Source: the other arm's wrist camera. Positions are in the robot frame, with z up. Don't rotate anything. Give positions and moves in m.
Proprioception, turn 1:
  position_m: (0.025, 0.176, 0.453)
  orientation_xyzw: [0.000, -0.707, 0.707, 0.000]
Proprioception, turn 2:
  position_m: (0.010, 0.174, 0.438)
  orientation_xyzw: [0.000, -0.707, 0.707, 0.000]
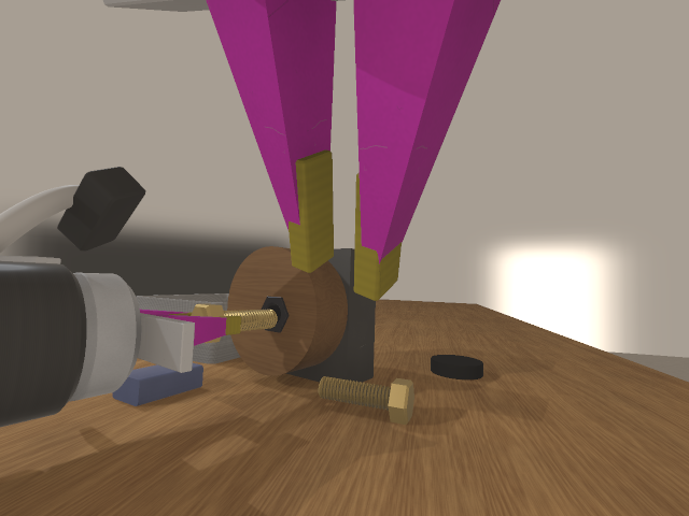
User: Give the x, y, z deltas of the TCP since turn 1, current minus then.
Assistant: (-0.015, -0.002, -0.015)
